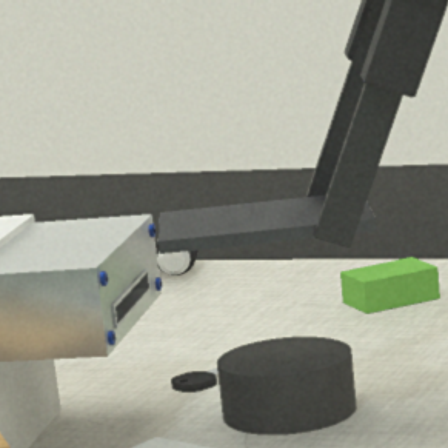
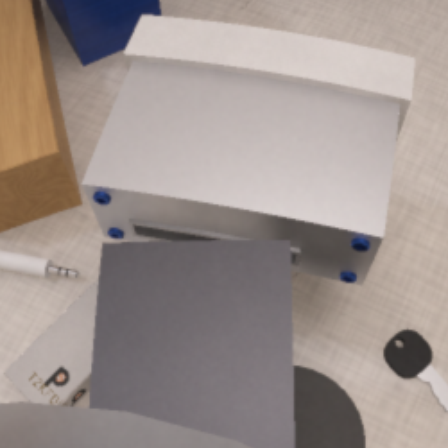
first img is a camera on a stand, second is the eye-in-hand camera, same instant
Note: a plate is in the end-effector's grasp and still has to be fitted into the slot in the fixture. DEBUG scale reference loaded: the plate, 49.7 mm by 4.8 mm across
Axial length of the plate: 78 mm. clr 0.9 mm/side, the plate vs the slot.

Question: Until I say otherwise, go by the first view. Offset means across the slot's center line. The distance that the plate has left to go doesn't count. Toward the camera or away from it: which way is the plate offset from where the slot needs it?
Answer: Toward
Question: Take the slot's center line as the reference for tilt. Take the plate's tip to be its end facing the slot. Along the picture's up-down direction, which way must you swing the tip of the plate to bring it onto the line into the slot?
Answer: Upward
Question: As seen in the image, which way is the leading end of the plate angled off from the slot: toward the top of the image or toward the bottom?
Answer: bottom
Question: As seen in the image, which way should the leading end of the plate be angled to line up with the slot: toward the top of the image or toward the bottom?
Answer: top
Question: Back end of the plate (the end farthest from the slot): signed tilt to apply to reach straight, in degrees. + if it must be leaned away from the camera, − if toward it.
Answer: -12°
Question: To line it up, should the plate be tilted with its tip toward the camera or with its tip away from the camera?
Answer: Tilt it 12° with its tip away from the camera.
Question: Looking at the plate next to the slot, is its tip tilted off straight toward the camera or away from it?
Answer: Its tip is tilted off toward the camera.
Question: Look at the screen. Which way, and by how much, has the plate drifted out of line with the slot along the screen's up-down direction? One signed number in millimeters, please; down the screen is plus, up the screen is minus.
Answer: -23.7 mm
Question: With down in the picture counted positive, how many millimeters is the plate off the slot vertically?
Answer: -23.7 mm
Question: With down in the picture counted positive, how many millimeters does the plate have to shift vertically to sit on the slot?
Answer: 23.7 mm
